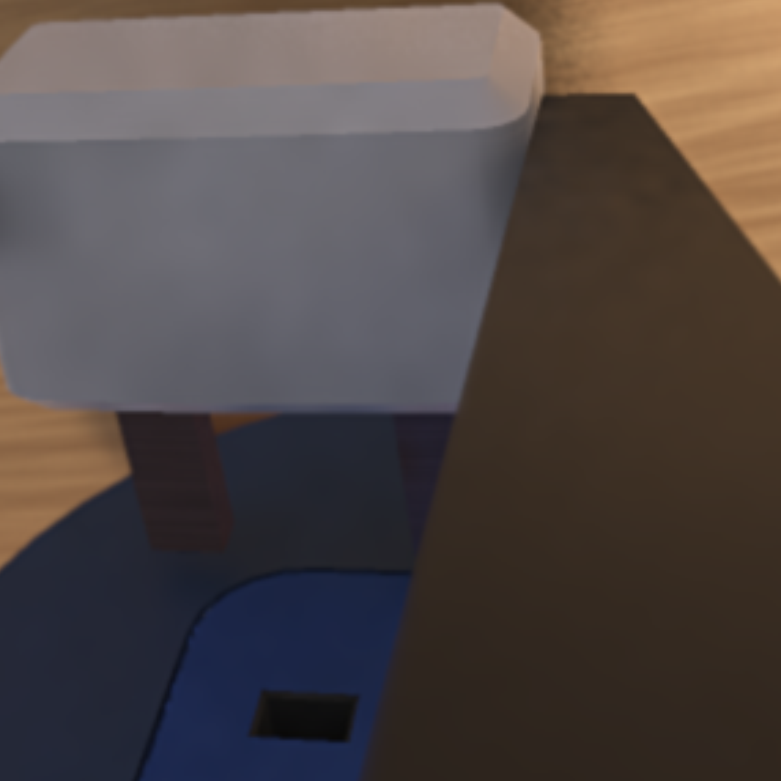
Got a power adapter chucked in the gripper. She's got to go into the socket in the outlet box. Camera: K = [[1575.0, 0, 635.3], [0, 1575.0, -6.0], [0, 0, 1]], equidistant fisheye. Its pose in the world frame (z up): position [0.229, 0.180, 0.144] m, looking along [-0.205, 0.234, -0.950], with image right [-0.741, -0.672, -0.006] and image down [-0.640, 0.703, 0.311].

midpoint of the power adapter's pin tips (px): (323, 543)
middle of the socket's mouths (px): (454, 722)
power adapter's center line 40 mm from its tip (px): (244, 92)
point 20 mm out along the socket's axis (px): (430, 505)
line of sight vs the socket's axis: 46°
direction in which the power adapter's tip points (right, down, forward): [0.05, 0.94, 0.34]
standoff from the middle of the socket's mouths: 2 mm
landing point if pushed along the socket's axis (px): (326, 566)

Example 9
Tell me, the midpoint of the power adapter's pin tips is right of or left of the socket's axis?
left

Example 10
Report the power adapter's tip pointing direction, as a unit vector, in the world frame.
[-0.71, 0.71, -0.03]

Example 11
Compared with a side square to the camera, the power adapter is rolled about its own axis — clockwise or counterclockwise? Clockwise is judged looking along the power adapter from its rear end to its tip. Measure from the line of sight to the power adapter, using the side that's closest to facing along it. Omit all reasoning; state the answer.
clockwise

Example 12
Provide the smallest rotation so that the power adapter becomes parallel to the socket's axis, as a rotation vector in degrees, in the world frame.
[1, 1, -2]

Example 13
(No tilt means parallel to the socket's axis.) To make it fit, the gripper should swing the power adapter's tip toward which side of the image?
Left

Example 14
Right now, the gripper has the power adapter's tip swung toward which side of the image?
Right

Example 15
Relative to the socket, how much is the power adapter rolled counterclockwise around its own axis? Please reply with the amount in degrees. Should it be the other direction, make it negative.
0

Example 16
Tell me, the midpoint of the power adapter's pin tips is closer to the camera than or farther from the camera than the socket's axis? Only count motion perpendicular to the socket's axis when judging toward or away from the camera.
farther

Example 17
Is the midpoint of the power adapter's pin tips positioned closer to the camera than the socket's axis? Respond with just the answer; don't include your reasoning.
no

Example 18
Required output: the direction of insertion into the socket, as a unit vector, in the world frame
[-0.68, 0.73, 0.00]

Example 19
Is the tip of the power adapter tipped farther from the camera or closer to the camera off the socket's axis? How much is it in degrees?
farther, 1°
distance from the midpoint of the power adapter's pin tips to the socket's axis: 22 mm
